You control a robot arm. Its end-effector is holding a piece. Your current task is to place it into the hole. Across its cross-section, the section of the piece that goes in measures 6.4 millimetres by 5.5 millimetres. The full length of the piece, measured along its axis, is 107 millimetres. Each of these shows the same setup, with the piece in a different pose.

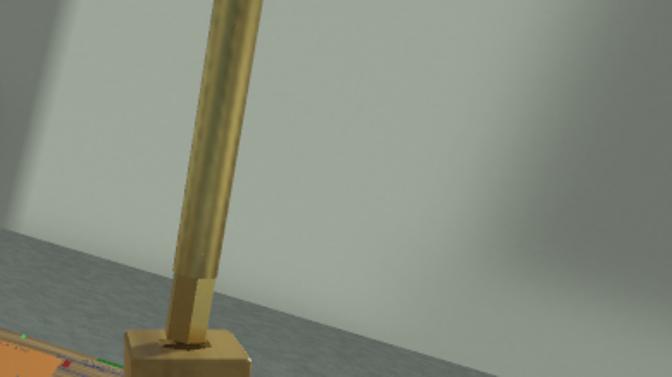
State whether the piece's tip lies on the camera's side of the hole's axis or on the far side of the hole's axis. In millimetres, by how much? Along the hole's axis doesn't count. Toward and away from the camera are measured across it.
0.1 mm to the far side
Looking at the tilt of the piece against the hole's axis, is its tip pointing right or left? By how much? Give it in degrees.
7° left
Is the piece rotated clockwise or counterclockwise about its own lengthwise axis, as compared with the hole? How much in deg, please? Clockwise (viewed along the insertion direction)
0°
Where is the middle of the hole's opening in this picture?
[184, 343]
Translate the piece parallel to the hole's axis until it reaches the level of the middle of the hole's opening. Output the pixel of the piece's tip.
[184, 343]

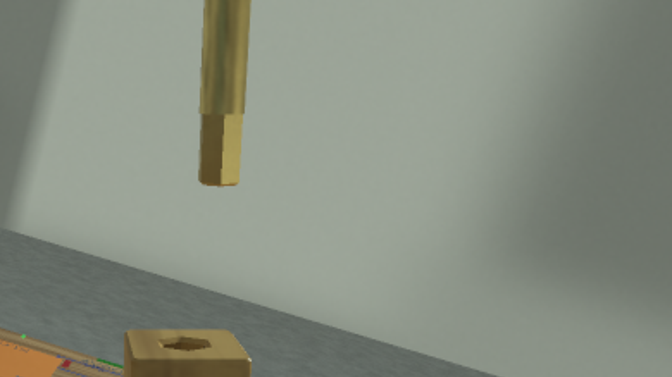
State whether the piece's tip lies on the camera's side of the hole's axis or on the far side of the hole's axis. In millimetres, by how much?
5.8 mm to the far side
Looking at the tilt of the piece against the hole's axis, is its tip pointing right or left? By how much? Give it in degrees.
1° left
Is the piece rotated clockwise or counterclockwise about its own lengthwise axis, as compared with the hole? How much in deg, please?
2° clockwise
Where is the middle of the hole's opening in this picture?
[184, 343]
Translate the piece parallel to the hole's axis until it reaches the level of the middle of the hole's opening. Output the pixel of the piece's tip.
[212, 335]

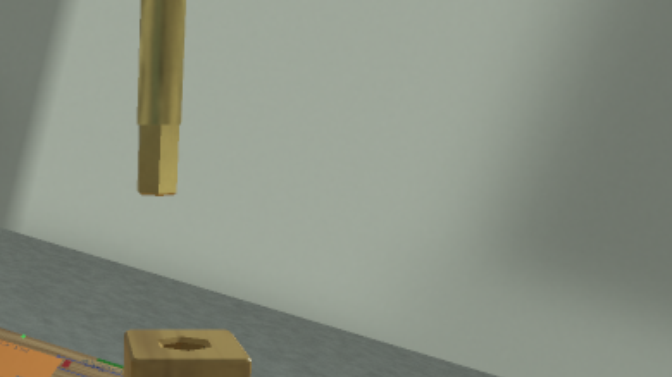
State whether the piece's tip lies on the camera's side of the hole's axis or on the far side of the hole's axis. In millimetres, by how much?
6.2 mm to the far side
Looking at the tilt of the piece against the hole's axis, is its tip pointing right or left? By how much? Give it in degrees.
1° left
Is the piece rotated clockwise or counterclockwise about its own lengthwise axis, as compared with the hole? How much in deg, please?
0°
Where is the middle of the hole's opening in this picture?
[184, 343]
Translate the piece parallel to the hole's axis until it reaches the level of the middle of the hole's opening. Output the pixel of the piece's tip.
[153, 332]

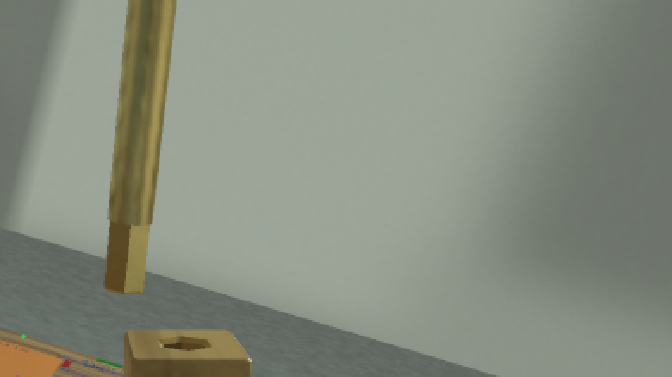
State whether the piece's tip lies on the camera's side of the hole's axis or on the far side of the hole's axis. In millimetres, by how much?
1.2 mm to the camera's side
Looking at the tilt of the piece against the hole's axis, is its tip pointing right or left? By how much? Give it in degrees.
5° left
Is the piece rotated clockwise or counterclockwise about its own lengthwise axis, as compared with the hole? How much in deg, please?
1° clockwise
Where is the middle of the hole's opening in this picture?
[184, 343]
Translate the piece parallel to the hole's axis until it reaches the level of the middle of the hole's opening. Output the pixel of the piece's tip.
[122, 344]

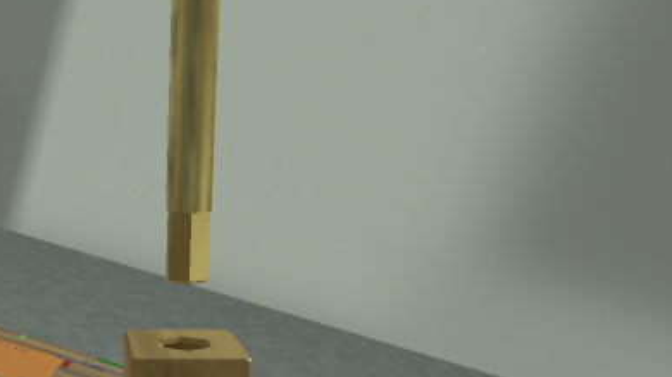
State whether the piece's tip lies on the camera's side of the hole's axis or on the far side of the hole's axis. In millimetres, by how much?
0.0 mm
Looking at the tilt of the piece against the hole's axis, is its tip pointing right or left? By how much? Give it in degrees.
0°
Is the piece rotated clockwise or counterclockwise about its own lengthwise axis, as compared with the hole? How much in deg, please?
0°
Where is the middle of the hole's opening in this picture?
[184, 343]
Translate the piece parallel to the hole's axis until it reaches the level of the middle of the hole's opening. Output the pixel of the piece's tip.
[184, 343]

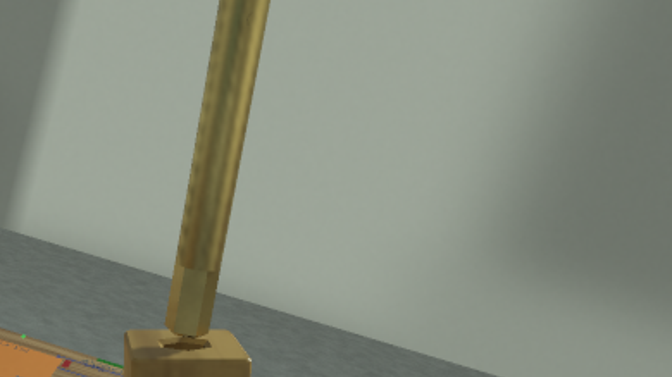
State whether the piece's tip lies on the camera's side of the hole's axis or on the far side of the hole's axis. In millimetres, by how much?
1.4 mm to the camera's side
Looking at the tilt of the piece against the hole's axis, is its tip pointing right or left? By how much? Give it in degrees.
8° left
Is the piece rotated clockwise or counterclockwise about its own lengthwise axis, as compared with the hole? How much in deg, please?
18° counterclockwise
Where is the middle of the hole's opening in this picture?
[184, 343]
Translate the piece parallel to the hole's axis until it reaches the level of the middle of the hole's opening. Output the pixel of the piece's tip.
[185, 345]

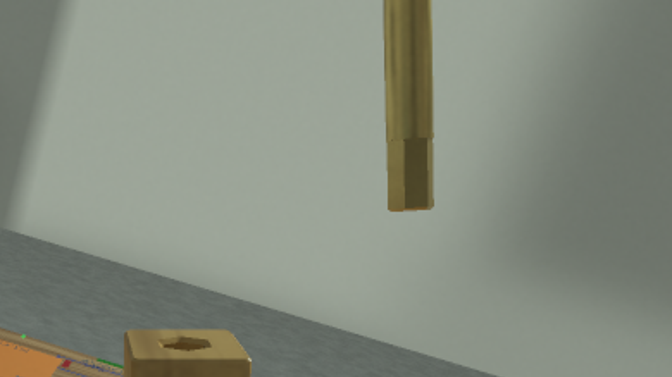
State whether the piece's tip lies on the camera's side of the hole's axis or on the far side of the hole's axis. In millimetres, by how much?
10.5 mm to the far side
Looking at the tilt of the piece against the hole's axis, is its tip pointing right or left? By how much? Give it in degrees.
5° right
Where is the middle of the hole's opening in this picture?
[184, 343]
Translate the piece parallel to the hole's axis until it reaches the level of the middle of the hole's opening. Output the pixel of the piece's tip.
[399, 339]
